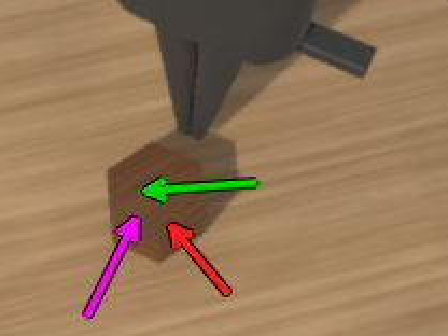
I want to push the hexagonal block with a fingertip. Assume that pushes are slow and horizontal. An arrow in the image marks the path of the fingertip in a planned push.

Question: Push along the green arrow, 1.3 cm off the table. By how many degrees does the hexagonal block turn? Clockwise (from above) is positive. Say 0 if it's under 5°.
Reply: -35
